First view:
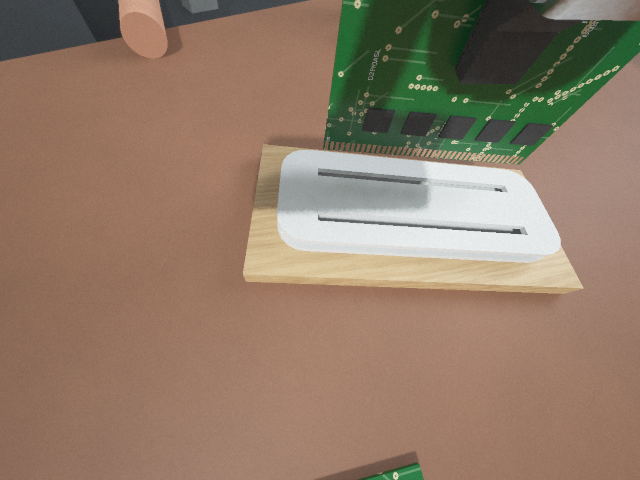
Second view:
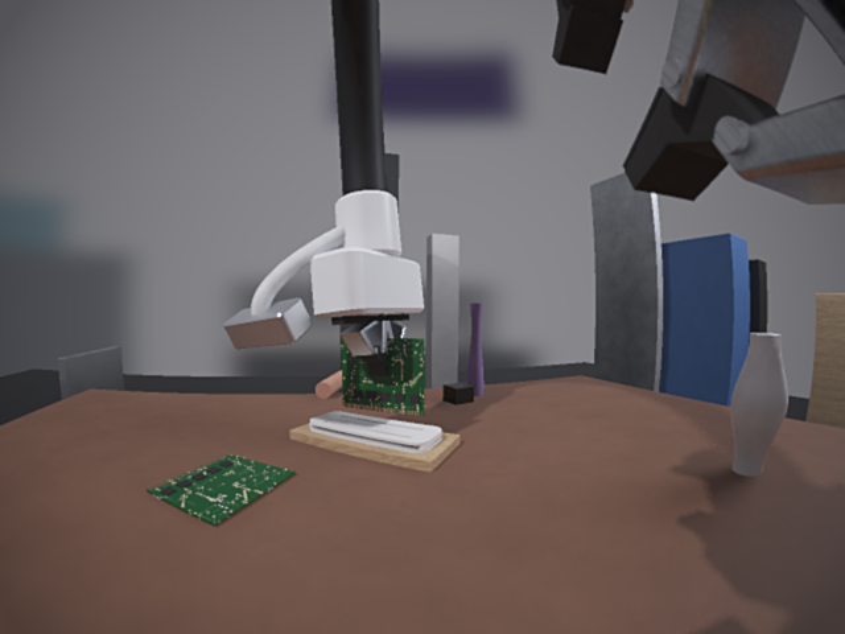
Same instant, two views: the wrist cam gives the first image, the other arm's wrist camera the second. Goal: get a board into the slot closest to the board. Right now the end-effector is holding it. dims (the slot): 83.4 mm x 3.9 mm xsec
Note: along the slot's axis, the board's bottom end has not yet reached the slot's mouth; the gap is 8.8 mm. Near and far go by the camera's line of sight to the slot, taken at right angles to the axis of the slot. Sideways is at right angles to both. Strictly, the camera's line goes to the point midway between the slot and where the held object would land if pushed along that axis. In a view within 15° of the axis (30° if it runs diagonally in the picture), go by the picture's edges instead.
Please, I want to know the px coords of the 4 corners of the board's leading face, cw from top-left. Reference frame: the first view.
(327, 147), (513, 161), (515, 164), (327, 150)
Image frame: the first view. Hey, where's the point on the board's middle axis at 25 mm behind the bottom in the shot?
(462, 92)
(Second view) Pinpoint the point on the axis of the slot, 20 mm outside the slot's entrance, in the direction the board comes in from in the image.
(378, 400)
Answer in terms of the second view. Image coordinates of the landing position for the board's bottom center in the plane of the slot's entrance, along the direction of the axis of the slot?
(381, 421)
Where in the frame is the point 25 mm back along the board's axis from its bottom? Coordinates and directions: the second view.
(380, 383)
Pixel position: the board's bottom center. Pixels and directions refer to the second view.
(381, 411)
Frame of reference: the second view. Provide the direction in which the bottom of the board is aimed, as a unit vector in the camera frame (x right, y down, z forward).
[0.01, 1.00, -0.01]
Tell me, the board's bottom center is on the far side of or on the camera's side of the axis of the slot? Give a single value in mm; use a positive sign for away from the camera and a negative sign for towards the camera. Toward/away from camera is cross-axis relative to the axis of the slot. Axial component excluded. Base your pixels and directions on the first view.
4.0
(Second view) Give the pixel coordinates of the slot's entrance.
(378, 422)
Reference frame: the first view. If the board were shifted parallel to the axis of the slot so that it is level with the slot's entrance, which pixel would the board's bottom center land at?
(414, 171)
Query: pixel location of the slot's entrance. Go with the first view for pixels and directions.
(416, 180)
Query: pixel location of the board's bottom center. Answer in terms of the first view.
(424, 156)
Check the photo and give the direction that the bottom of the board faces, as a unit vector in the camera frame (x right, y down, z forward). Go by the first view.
[-0.10, 0.49, 0.87]
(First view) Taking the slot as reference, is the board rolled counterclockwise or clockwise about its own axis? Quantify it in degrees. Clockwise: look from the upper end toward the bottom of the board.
0°
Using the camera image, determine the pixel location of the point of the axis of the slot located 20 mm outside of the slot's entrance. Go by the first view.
(443, 141)
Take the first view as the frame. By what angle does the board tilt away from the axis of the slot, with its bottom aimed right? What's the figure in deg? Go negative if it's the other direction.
2
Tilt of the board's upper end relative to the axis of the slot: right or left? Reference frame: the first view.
left
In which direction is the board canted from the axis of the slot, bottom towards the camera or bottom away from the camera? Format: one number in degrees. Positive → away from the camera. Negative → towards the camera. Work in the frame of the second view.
-2
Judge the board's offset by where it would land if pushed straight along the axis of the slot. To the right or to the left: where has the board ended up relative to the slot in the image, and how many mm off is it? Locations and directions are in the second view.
To the right, 2.4 mm
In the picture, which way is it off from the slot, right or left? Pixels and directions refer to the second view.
right
